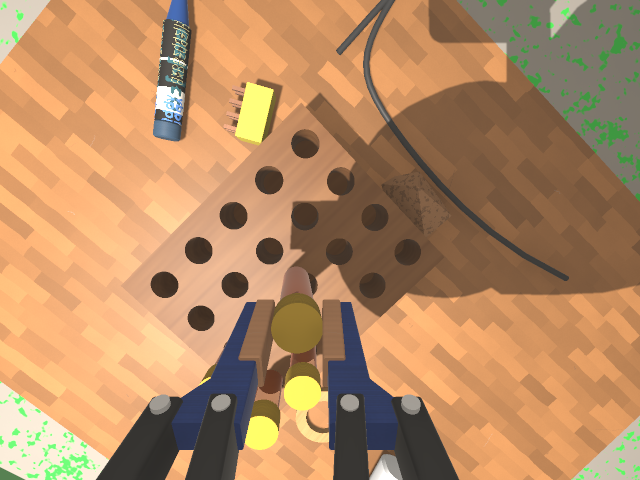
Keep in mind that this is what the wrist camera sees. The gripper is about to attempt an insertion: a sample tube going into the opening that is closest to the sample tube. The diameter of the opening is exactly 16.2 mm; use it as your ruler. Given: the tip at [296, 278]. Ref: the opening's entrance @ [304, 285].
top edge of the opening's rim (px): [304, 272]
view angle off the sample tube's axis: 12 degrees
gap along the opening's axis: 2 mm
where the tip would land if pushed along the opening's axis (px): [296, 277]
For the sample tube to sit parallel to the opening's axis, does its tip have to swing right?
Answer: yes
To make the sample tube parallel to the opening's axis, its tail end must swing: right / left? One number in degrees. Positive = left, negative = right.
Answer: 3
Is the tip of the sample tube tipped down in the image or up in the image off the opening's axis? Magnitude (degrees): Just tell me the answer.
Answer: down, 2 degrees
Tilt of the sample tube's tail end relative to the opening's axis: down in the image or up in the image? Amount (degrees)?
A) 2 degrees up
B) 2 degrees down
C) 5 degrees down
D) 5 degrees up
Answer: A
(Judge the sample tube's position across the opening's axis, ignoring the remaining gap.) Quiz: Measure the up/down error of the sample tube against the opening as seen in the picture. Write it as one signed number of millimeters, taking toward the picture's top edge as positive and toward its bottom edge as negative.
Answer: +5 mm
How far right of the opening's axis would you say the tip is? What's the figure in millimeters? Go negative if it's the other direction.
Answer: -5
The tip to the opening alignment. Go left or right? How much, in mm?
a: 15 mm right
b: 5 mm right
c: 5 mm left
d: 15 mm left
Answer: b
